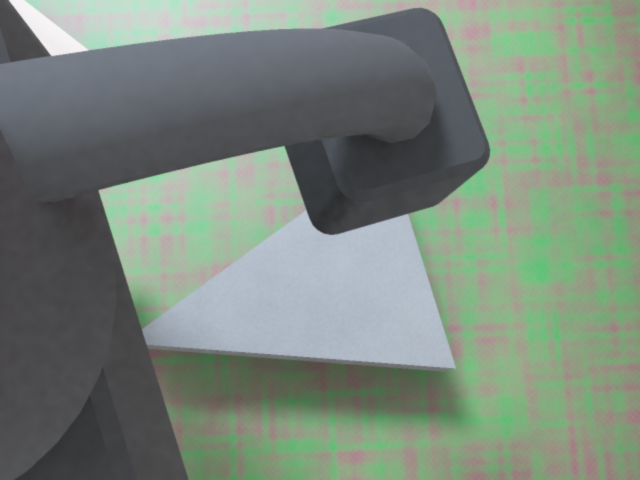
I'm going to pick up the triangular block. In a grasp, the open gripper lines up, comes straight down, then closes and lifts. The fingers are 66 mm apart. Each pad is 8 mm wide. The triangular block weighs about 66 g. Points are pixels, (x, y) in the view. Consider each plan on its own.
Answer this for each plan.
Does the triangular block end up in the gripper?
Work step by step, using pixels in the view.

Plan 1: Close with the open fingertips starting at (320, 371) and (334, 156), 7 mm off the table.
Way in: clear.
The fingers overlap it by 20 mm from their tips.
Width at the pads: 51 mm
Once gripped, the pads press on it about 20° from head-on.
Weight: about 66 g
Center of mass: (322, 291), 5 mm horizontally from the middle of where it's gripped
The pads can hold that.
Answer: Yes.

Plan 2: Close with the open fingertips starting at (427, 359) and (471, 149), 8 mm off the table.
Way in: a finger hits the triangular block at (417, 355).
Answer: No.
